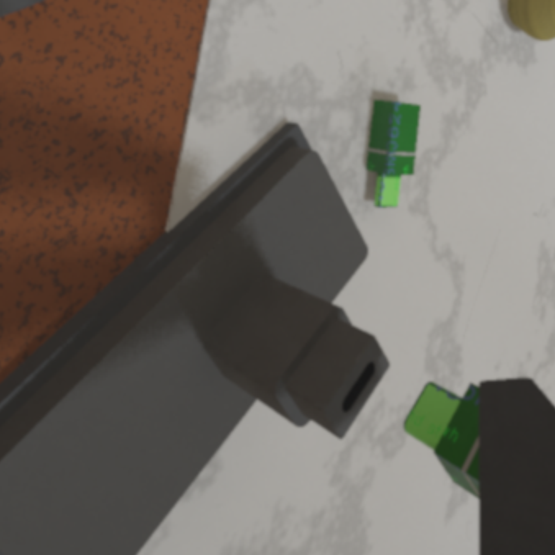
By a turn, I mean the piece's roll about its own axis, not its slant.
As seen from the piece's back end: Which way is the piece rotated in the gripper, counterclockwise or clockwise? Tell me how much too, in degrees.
Counterclockwise, 29°
